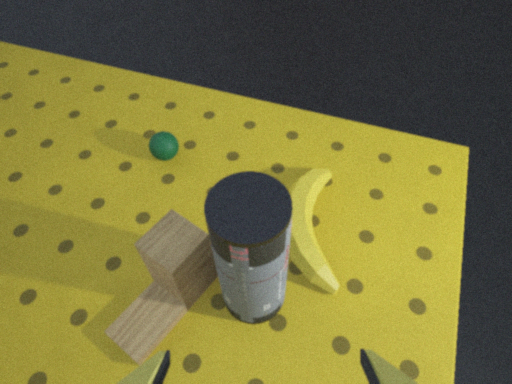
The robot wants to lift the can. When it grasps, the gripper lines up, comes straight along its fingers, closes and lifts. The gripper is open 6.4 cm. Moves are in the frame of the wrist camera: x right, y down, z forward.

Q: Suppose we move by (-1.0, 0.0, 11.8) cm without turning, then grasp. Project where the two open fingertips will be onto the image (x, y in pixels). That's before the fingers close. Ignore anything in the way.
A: (195, 280) and (295, 279)

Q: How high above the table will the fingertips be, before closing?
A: 9.1 cm

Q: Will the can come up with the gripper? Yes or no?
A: No

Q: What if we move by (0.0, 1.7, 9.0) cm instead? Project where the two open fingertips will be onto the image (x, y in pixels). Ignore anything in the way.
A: (205, 320) and (317, 319)

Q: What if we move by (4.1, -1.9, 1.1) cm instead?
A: (289, 291) and (464, 289)
